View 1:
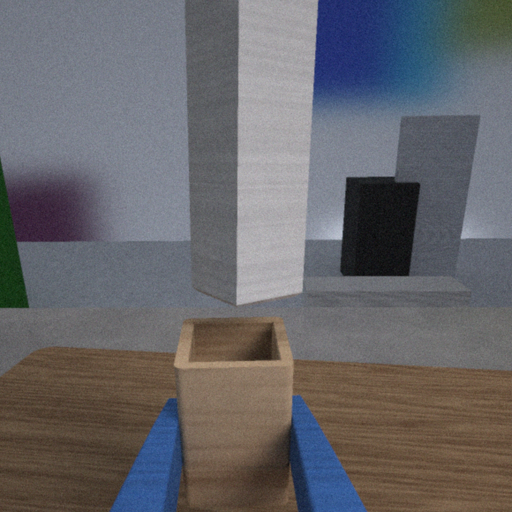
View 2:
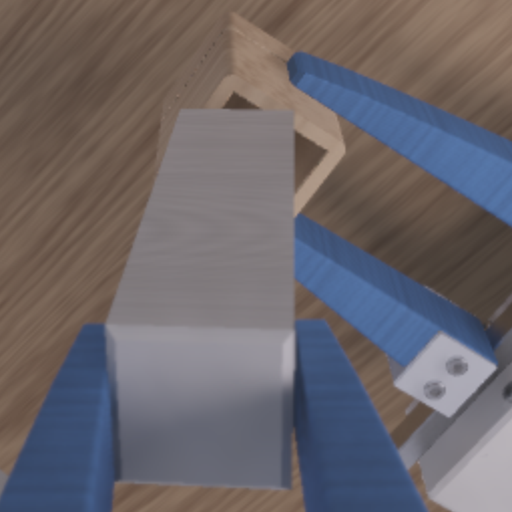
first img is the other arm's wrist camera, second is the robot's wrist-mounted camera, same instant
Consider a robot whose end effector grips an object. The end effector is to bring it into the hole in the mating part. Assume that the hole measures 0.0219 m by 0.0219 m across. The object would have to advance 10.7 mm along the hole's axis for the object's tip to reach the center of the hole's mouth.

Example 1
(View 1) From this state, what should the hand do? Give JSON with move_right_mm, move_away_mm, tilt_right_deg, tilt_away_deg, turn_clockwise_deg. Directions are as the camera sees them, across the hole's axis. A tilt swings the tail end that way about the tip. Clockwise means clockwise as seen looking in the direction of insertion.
{"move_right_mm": -3.4, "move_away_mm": -5.2, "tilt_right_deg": -1, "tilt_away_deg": -6, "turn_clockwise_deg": 35}
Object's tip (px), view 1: (245, 293)
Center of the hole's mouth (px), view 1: (233, 339)
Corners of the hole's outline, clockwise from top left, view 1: (194, 322), (272, 321), (279, 359), (187, 361)
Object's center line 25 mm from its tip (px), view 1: (247, 194)
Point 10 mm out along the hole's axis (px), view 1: (232, 304)
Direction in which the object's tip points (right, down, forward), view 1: [-0.01, 0.95, 0.32]
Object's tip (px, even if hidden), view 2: (237, 161)
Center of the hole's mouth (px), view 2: (248, 165)
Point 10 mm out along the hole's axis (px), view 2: (250, 187)
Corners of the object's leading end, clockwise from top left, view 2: (187, 113), (287, 114), (286, 207), (189, 205)
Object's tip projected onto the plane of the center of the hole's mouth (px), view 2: (236, 138)
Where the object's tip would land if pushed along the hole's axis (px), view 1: (246, 330)

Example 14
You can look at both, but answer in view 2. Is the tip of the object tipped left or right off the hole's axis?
Right

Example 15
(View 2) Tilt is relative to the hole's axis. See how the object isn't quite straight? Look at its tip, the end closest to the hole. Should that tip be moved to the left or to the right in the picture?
Left
